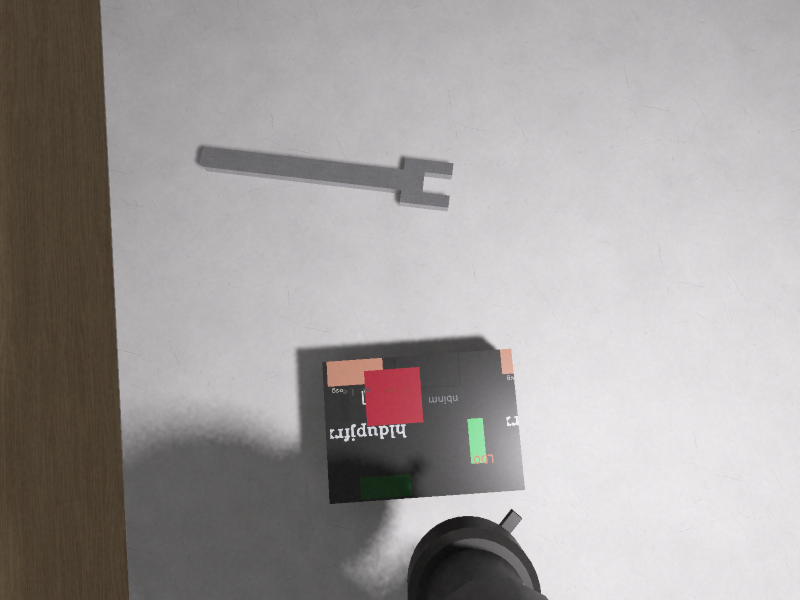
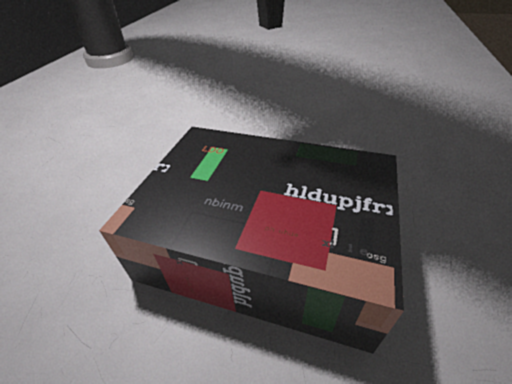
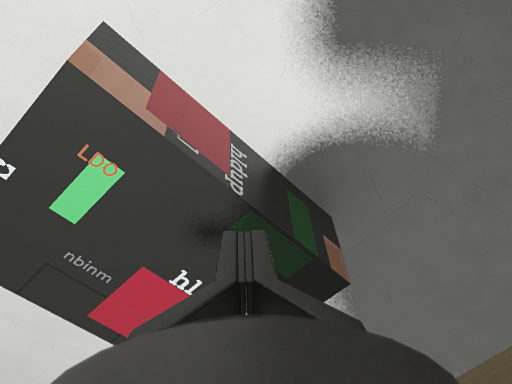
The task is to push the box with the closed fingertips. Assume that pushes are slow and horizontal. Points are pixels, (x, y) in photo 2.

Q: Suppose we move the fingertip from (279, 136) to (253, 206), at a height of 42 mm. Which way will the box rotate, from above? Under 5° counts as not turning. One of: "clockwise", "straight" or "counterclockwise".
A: counterclockwise
